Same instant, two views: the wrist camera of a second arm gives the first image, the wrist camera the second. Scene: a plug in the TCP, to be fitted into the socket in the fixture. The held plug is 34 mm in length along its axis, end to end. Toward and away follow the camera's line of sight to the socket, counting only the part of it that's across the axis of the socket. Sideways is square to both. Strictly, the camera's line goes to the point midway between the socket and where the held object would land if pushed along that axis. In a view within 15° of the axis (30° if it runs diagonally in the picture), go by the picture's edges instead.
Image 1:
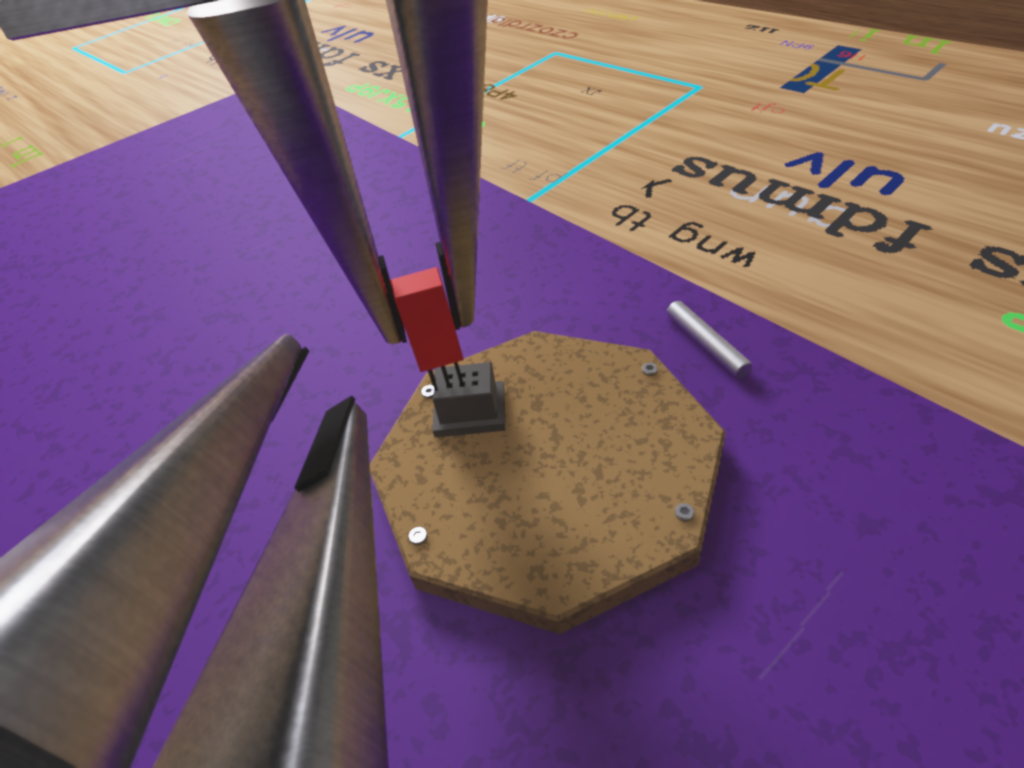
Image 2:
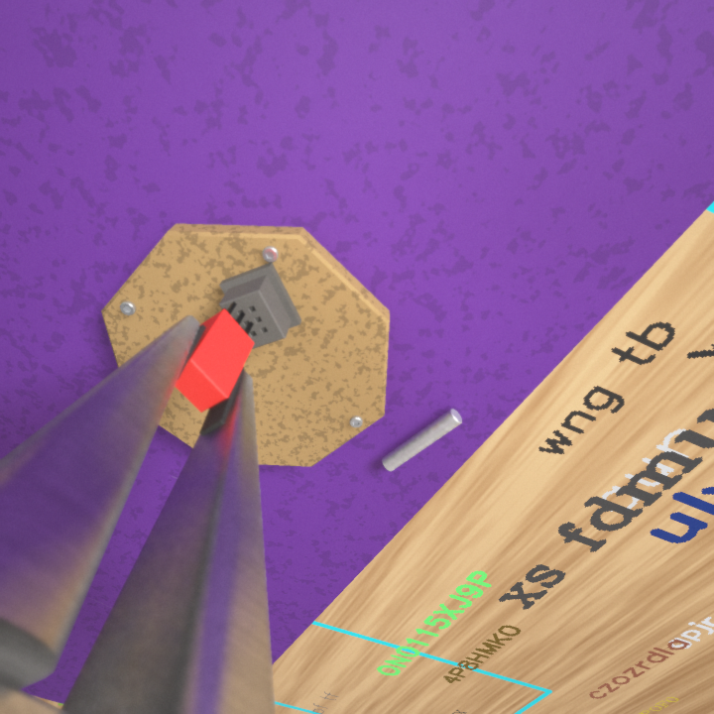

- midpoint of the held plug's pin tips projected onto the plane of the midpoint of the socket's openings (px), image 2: (239, 313)
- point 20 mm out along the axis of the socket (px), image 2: (234, 362)
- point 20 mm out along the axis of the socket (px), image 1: (448, 324)
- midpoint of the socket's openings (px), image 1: (462, 379)
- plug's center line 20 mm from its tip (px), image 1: (430, 325)
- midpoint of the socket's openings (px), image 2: (252, 322)
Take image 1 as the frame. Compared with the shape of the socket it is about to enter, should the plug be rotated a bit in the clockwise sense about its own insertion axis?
Yes
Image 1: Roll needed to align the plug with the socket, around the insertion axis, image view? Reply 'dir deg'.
cw 12
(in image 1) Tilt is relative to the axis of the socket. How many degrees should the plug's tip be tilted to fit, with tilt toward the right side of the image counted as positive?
-2°
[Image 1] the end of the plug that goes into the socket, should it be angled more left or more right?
left
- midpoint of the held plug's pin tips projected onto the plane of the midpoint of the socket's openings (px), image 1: (449, 386)
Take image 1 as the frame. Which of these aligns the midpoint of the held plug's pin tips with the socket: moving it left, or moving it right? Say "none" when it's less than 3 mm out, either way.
right
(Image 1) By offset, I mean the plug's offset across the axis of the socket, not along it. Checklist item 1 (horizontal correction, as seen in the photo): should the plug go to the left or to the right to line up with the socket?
Right
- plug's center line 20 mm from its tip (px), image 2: (215, 354)
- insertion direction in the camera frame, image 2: [0.05, -0.54, 0.84]
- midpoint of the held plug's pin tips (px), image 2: (237, 316)
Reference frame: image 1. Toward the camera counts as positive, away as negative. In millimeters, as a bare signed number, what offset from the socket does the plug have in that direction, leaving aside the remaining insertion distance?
1
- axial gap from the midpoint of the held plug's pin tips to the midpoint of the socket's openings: 2 mm
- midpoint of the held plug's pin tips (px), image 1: (447, 381)
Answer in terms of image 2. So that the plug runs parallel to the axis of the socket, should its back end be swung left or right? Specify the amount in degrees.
2 degrees right
